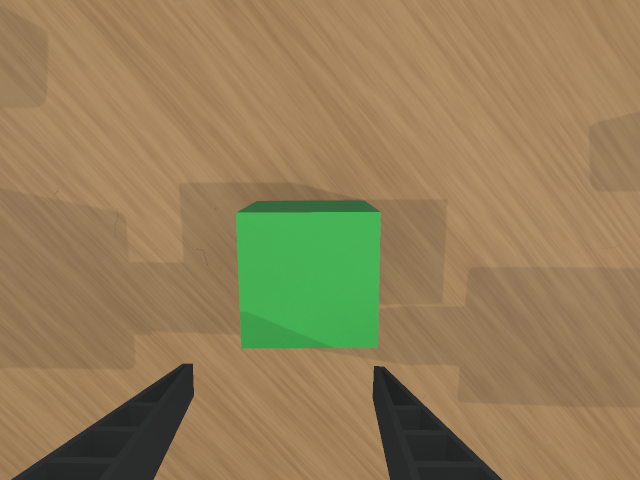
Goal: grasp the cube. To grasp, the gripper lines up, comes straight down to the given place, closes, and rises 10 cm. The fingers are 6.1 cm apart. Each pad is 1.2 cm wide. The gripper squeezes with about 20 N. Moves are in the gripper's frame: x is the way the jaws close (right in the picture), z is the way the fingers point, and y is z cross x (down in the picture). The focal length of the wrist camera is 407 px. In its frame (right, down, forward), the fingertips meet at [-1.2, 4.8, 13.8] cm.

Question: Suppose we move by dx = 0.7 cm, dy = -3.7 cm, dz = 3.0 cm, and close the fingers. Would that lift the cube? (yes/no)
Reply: yes

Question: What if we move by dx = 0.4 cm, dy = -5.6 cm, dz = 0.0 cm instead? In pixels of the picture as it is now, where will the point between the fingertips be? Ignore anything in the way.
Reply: [298, 217]

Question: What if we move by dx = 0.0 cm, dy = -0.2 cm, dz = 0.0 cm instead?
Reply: [283, 376]
